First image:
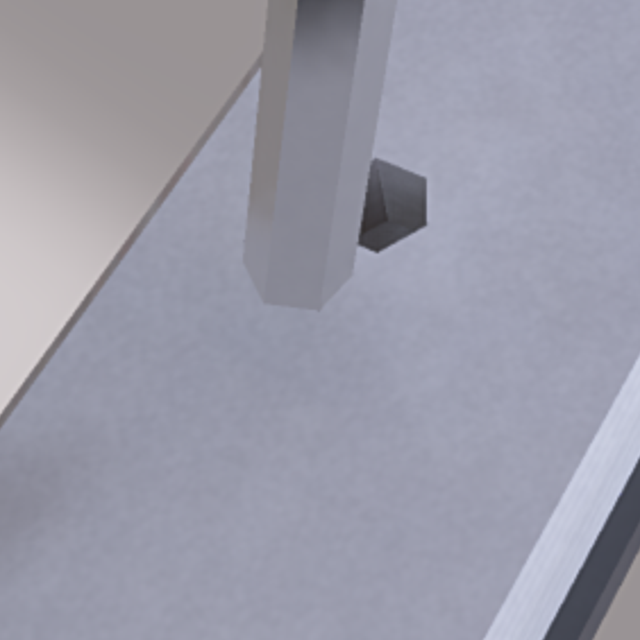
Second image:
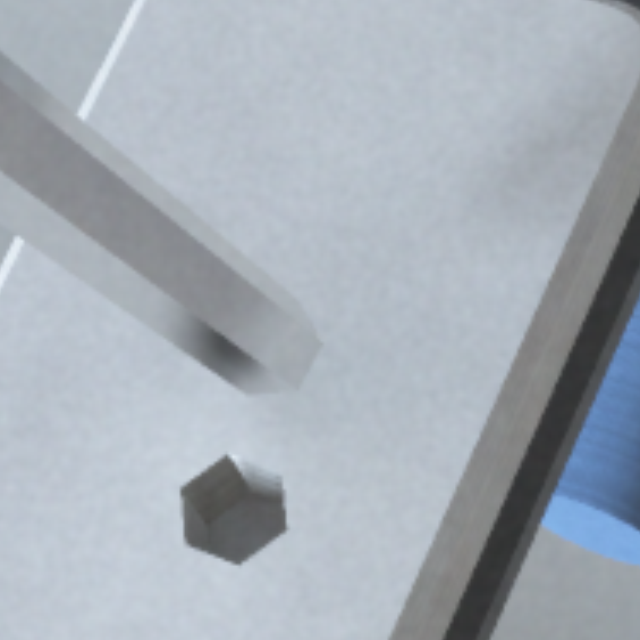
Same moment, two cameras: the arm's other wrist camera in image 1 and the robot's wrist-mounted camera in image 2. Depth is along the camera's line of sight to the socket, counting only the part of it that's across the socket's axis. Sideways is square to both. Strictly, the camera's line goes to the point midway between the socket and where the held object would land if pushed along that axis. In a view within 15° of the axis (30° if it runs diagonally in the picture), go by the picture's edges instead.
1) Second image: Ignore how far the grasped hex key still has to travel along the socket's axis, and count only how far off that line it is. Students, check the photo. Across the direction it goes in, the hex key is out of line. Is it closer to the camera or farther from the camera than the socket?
Farther
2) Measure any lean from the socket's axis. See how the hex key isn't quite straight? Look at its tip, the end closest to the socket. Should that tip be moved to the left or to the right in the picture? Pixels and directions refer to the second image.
Left
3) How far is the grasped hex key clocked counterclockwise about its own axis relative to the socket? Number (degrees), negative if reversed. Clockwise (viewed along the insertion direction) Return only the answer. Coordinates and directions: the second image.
23
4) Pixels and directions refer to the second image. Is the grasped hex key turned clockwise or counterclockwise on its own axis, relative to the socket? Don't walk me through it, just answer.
Counterclockwise
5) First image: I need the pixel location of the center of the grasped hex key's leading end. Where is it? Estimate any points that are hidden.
(297, 272)
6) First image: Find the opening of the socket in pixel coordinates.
(376, 204)
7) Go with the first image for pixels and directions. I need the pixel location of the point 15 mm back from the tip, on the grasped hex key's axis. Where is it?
(314, 136)
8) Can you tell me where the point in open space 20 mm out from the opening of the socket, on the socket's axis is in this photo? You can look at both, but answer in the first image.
(345, 38)
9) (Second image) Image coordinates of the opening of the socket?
(233, 509)
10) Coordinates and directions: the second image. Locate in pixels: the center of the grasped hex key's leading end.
(275, 349)
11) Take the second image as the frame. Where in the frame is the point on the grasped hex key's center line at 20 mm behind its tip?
(150, 254)
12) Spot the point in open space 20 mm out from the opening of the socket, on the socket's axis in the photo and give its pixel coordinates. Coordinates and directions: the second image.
(167, 407)
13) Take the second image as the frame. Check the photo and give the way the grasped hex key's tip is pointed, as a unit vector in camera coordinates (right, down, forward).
[0.25, 0.18, 0.95]
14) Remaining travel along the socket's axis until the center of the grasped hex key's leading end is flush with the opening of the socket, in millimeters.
5.8 mm
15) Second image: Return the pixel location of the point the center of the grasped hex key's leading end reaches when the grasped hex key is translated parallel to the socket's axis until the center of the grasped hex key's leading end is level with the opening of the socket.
(290, 380)
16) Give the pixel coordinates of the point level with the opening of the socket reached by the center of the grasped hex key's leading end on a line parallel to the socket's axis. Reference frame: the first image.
(308, 314)
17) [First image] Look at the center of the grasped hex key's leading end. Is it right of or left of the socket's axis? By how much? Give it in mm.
6.1 mm left
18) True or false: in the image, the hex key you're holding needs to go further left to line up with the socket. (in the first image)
False
